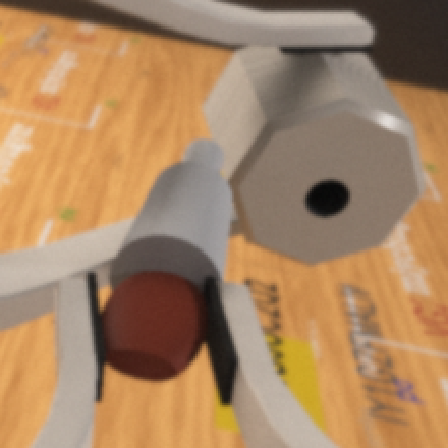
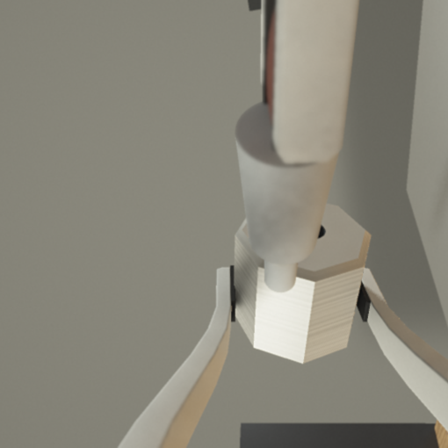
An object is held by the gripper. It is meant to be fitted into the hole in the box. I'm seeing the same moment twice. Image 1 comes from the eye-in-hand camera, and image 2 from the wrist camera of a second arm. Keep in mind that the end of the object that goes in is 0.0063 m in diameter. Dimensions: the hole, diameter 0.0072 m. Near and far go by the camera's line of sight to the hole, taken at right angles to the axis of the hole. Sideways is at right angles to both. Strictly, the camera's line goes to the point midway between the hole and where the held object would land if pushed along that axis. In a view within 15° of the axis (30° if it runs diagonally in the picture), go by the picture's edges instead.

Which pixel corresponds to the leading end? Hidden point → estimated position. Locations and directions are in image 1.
x=204, y=155
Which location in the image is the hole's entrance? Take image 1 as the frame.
x=327, y=198
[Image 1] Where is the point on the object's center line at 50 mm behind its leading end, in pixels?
x=150, y=332
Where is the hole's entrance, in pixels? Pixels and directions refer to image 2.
x=310, y=229
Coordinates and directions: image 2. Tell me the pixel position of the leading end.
x=279, y=279
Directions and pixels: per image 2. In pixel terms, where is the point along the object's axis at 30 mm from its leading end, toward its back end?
x=285, y=176
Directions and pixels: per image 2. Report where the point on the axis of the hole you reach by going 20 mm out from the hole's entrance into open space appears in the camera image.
x=319, y=157
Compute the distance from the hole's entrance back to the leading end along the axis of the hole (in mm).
4 mm
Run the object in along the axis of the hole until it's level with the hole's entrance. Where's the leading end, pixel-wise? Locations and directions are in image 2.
x=278, y=295
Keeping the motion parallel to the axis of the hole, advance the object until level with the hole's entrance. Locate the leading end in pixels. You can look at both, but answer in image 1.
x=200, y=141
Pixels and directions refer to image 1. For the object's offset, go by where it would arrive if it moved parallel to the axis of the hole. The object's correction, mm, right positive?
16 mm
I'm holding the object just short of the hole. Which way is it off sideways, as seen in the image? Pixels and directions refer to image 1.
Left.
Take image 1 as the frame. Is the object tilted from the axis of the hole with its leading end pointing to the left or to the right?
Right
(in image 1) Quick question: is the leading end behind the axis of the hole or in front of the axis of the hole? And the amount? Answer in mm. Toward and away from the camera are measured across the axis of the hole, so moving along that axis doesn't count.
In front, 19 mm
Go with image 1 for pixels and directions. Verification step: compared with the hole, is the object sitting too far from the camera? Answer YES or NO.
NO
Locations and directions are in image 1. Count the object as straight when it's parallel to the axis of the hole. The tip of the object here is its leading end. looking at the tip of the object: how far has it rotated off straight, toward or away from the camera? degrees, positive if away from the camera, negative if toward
+11.1°
